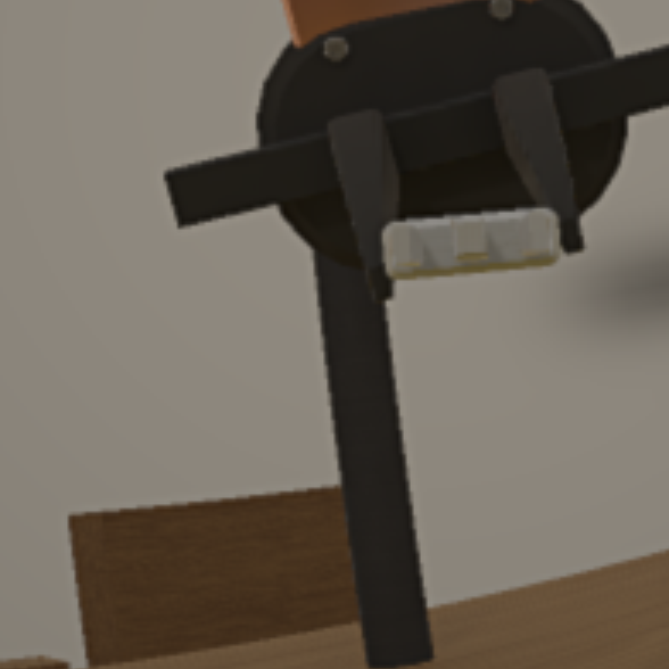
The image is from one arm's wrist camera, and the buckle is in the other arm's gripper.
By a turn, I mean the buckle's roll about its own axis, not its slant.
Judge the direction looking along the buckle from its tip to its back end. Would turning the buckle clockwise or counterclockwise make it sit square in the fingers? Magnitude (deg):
counterclockwise, 8.7 deg
